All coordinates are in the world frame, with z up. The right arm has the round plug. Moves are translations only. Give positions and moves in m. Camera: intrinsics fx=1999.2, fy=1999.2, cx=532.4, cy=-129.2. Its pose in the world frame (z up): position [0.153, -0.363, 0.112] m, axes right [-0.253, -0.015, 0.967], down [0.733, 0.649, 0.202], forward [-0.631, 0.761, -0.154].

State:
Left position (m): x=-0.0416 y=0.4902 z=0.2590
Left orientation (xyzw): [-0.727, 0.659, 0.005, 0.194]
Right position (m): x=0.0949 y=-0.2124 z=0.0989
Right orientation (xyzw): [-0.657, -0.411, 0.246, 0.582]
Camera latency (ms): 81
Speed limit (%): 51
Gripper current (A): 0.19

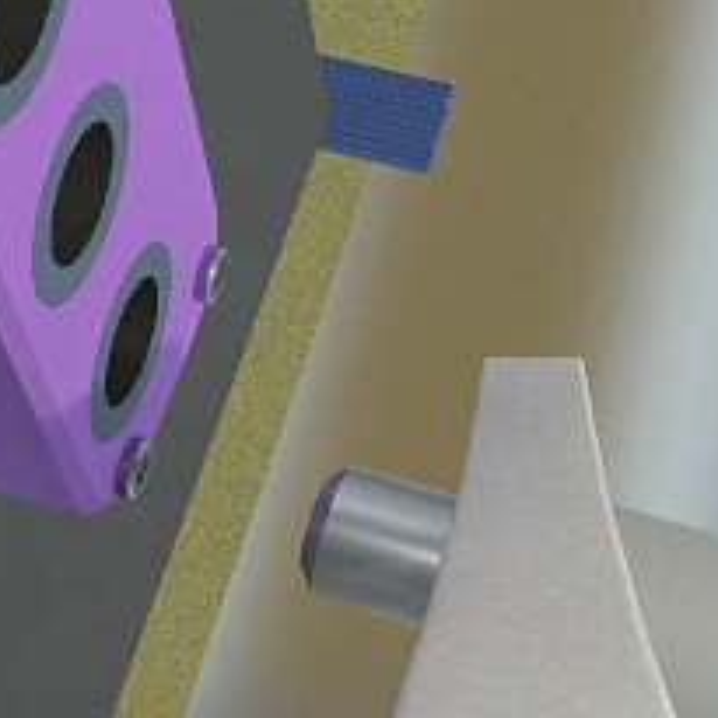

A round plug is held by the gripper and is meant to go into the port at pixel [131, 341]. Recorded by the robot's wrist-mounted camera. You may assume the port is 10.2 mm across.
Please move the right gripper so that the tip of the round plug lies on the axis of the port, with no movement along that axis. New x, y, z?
x=0.0873 y=-0.2187 z=0.0989
